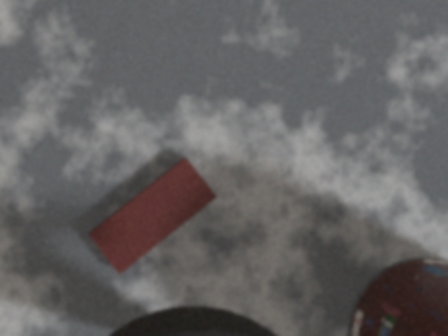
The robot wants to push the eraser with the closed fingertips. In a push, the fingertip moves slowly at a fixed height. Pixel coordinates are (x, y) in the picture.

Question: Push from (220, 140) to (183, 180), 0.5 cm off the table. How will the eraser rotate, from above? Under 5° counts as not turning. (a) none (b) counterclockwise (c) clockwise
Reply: a
